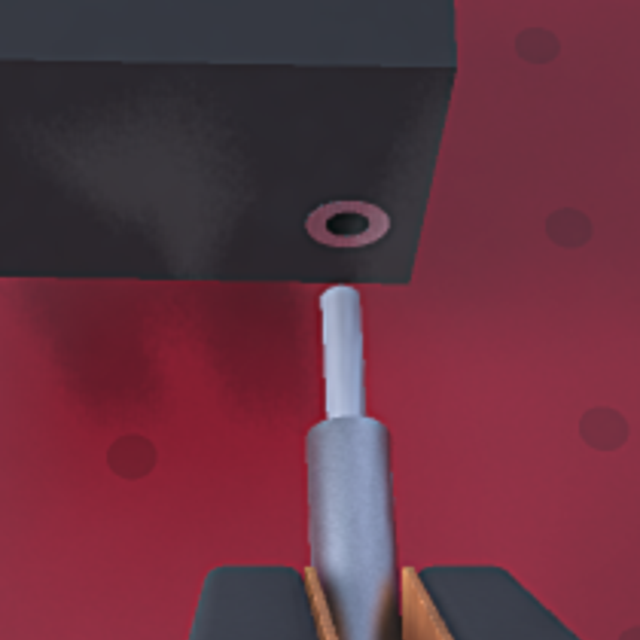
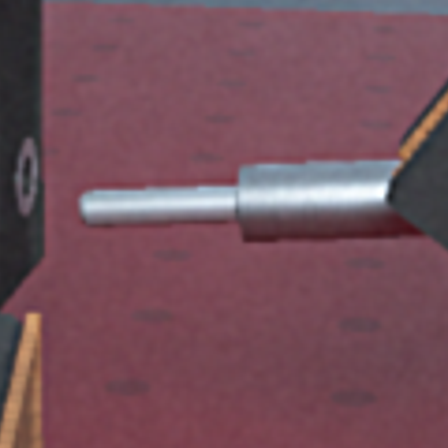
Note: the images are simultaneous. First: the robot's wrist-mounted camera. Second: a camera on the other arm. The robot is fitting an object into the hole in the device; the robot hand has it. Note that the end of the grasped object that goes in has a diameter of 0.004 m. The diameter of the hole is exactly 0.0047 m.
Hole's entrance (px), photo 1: [347, 224]
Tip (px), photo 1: [340, 293]
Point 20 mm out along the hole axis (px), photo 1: [350, 392]
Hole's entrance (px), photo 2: [26, 176]
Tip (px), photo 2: [82, 209]
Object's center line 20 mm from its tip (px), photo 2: [261, 203]
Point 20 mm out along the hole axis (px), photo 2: [204, 188]
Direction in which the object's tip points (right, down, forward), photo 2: [-0.98, 0.03, 0.19]
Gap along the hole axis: 6.5 mm
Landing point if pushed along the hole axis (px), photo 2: [25, 205]
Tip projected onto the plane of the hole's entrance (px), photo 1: [339, 240]
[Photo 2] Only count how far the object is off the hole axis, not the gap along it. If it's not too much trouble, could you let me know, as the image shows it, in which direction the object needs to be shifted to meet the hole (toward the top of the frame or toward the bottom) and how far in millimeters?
Toward the top of the frame, 3.2 mm
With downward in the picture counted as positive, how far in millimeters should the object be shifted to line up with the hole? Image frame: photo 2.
-3.2 mm
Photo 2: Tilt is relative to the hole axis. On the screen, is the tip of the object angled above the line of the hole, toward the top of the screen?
No
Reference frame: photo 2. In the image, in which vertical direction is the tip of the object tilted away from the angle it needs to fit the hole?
Down
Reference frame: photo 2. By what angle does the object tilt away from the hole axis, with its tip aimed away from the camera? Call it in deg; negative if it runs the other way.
0
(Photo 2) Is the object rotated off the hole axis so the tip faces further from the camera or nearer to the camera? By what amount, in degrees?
0 degrees
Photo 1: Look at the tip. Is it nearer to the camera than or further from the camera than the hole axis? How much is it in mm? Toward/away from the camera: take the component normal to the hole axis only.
Further, 3.1 mm
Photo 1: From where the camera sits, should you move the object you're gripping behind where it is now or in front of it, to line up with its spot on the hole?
In front
